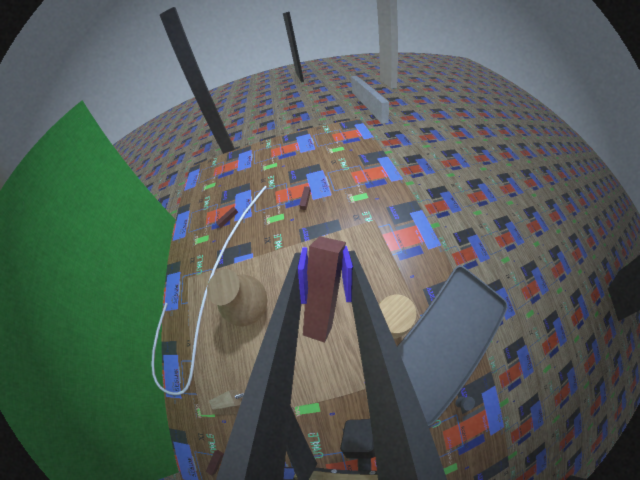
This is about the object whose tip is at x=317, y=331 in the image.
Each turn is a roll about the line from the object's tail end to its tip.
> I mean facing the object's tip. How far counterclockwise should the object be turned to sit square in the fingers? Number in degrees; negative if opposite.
-20

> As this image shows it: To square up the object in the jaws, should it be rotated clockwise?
No

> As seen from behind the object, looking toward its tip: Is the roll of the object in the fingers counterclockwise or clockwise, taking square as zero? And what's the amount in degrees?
20° clockwise

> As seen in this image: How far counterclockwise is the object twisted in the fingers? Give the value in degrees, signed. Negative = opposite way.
-20
